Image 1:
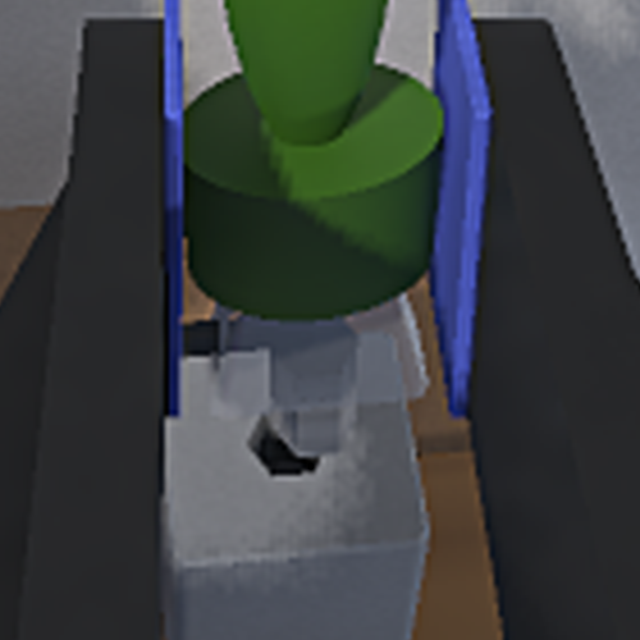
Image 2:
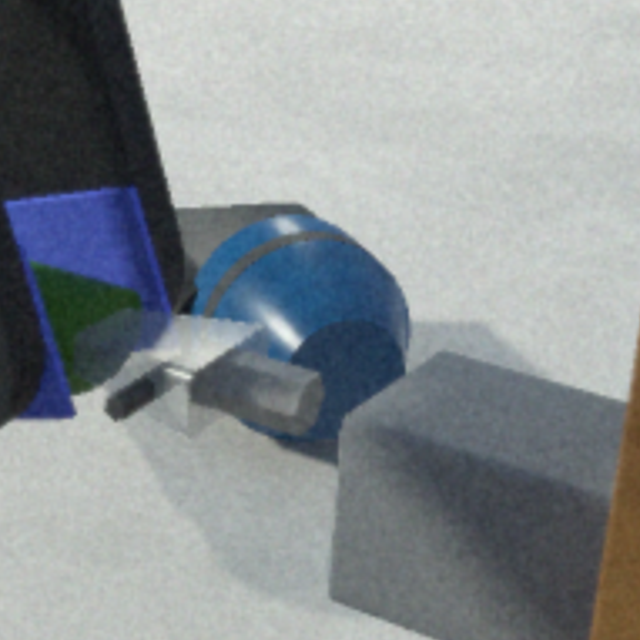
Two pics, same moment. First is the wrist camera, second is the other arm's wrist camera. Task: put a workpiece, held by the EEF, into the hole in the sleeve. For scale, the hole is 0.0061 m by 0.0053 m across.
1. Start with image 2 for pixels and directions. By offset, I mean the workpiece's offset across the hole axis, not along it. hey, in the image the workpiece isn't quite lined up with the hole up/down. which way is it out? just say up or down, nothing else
up
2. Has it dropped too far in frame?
No
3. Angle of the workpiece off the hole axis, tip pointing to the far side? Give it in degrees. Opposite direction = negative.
3
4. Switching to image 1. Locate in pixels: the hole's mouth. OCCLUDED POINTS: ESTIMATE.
(288,441)
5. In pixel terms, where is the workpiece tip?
(314,423)
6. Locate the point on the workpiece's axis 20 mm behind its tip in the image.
(311,268)
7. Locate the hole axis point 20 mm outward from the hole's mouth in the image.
(299,290)
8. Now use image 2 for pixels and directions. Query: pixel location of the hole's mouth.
(385,471)
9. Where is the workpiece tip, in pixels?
(310,405)
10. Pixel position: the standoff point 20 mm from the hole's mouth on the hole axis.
(191,406)
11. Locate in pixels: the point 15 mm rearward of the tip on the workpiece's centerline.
(164,360)
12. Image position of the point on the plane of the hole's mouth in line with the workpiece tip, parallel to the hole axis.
(394,432)
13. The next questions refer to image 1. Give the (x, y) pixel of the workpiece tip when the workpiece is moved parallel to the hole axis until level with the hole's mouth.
(309,482)
